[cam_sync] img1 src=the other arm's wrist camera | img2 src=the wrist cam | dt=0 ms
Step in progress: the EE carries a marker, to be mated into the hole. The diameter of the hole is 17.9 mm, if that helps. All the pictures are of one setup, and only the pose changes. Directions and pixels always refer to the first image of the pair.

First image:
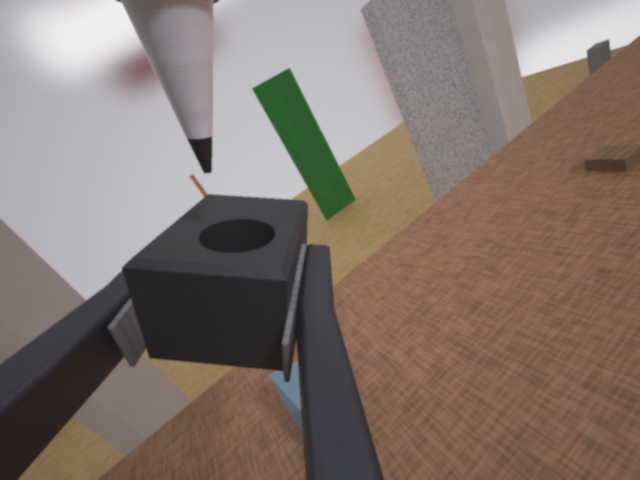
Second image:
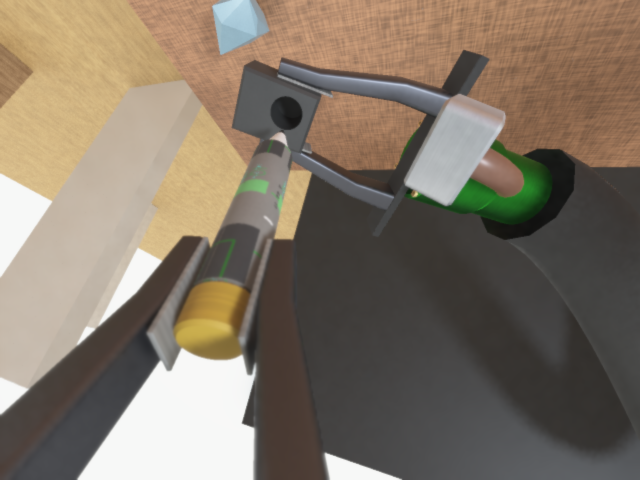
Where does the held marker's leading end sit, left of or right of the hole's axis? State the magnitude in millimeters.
Left, 5.1 mm

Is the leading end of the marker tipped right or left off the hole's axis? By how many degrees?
Right, 5°

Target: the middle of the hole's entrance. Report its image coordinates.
[237, 234]

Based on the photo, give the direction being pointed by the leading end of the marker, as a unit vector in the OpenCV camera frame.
[0.05, 0.88, 0.48]

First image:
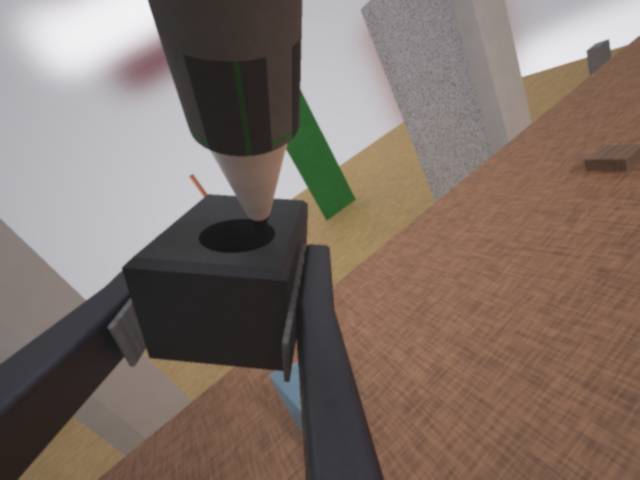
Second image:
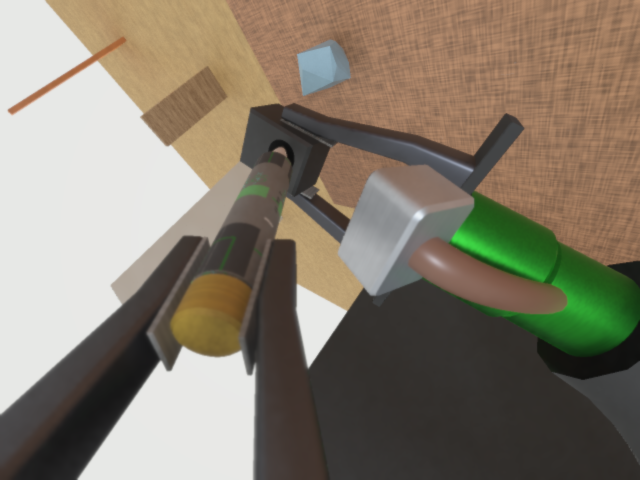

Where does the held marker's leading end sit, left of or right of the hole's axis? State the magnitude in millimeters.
Right, 5.5 mm

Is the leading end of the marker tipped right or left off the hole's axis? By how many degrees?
Right, 4°

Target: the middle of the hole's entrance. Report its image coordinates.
[237, 234]

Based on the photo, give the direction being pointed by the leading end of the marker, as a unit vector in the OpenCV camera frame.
[-0.06, 0.57, 0.82]
